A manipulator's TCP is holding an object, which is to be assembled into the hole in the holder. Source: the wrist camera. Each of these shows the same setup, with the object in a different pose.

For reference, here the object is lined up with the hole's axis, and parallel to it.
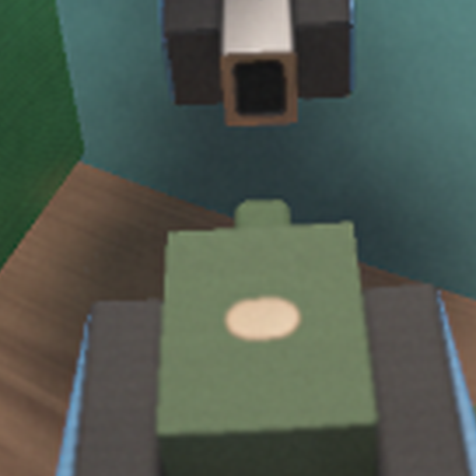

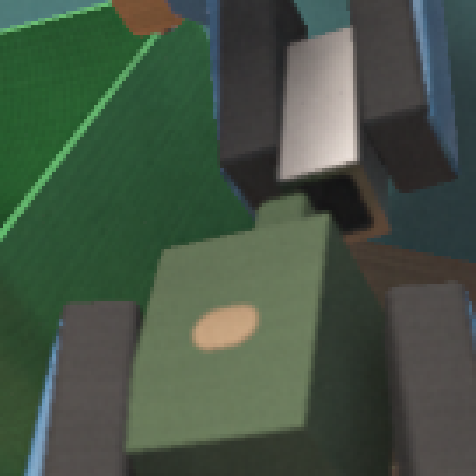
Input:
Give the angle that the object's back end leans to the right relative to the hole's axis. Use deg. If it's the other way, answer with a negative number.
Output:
-4

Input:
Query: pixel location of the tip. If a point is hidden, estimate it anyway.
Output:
[295, 218]

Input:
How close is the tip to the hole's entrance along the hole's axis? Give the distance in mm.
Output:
0 mm

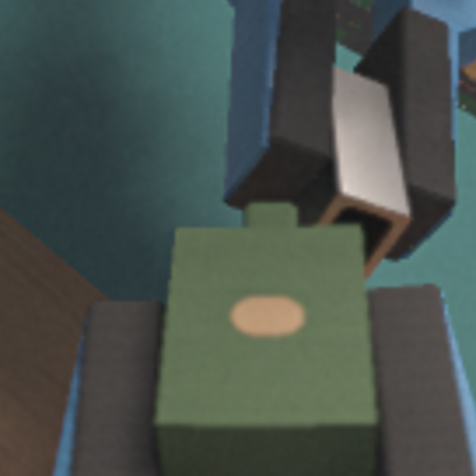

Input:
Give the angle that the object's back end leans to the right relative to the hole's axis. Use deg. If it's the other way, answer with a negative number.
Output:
-2

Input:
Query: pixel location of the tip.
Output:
[271, 224]

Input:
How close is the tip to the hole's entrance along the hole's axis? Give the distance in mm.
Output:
2 mm

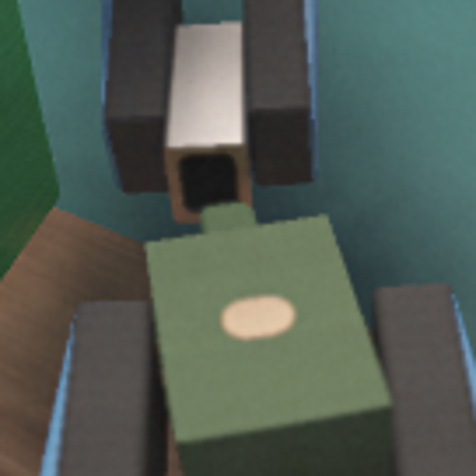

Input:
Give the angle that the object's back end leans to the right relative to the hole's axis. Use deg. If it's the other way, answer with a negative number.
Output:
9

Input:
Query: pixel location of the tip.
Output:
[226, 227]

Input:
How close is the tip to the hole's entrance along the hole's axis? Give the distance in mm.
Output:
7 mm

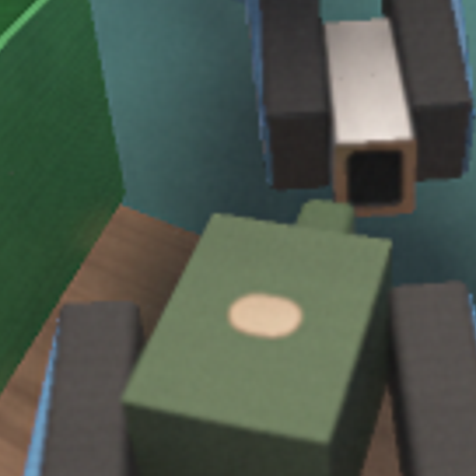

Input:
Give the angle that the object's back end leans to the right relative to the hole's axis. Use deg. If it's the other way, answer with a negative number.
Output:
-18

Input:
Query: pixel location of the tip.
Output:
[332, 224]

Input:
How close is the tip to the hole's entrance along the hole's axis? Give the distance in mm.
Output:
8 mm

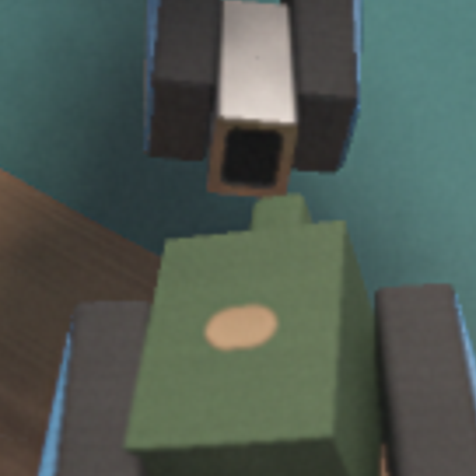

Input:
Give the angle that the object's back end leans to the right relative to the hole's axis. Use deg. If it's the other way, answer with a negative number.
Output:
-6

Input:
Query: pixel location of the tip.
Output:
[287, 217]

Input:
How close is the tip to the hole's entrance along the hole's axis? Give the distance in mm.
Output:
9 mm

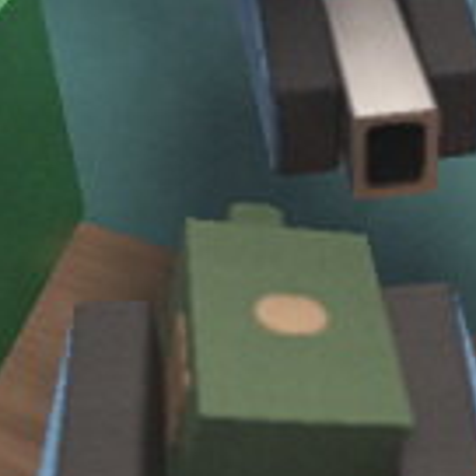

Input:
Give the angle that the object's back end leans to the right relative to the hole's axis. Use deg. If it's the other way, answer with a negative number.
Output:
0

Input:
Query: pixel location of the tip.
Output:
[248, 226]

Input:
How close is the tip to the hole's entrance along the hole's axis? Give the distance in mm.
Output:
0 mm

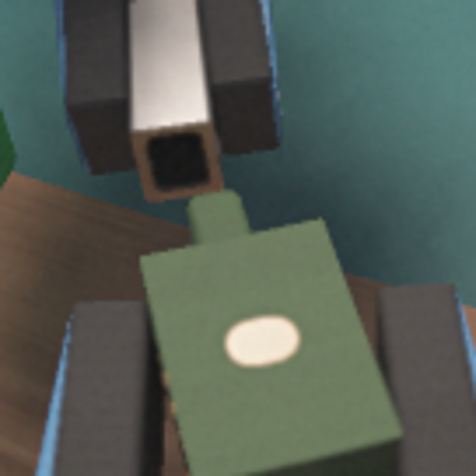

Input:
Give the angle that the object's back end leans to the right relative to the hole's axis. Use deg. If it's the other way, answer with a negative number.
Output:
7

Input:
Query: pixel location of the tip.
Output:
[213, 213]

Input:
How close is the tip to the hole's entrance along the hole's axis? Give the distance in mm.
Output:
9 mm
